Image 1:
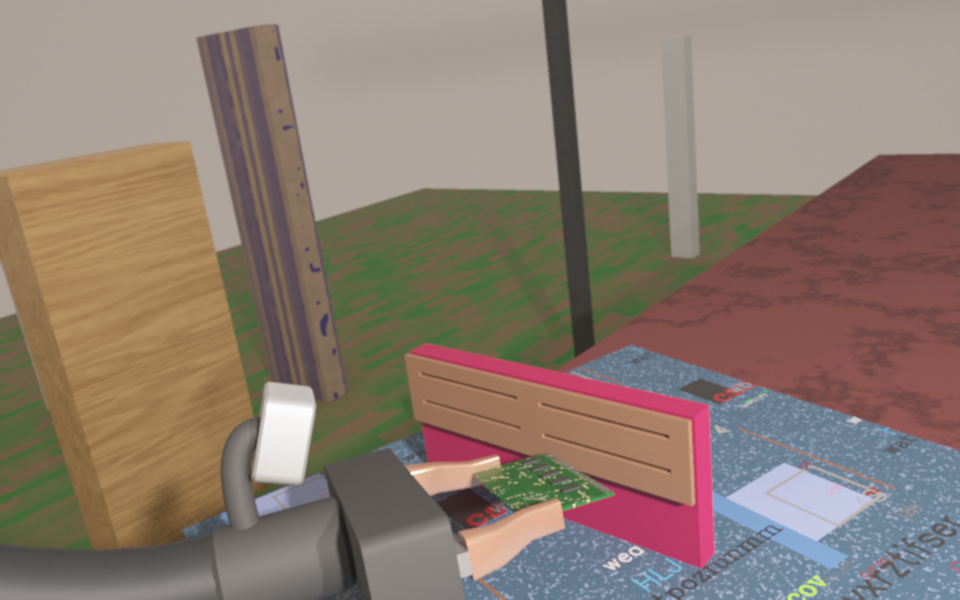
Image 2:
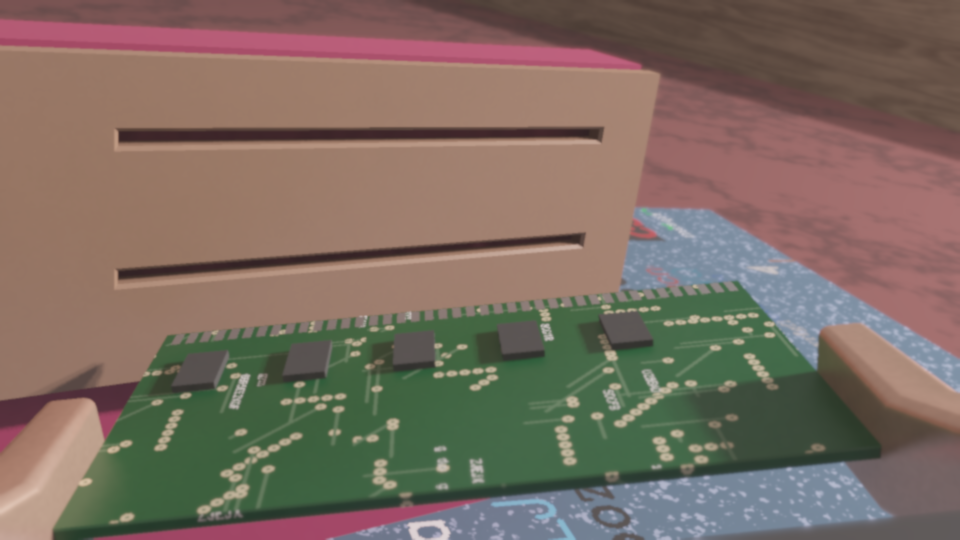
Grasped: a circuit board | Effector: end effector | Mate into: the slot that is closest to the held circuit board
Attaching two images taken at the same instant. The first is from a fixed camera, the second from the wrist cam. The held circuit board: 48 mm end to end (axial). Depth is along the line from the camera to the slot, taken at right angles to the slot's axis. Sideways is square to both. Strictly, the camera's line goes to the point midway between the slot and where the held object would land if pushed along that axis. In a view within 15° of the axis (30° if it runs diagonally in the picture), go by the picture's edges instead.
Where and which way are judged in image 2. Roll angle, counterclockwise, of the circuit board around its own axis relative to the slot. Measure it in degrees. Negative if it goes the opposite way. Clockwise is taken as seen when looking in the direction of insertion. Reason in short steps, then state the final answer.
Across its leading end, its midline runs from (182, 338) to (724, 286)
Matched to the slot, that would run from (177, 285) to (718, 336)
So it's rolled about 12° counterclockwise
So: 12

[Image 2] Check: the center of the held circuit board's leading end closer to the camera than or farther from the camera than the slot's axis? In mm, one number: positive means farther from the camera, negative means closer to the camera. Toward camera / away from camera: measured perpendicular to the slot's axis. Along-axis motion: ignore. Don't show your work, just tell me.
0.0

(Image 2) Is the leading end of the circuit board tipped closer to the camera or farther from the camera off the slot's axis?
Farther

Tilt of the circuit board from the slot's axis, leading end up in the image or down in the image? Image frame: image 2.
Up
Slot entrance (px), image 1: (602, 452)
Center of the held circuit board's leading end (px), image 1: (578, 471)
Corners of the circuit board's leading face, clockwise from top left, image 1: (549, 453), (612, 490), (612, 493), (550, 455)
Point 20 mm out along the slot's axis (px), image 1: (582, 468)
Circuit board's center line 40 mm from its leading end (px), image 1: (509, 491)
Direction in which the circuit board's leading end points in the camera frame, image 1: [0.94, -0.20, 0.29]
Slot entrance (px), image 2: (383, 256)
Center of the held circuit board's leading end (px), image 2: (455, 312)
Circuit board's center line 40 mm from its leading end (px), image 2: (468, 453)
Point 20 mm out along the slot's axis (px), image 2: (443, 303)
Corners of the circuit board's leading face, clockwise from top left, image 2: (181, 333), (724, 281), (724, 291), (183, 343)
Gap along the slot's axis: 23.4 mm
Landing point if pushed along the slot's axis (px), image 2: (383, 256)
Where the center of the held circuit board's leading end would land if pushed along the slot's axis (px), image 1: (602, 452)
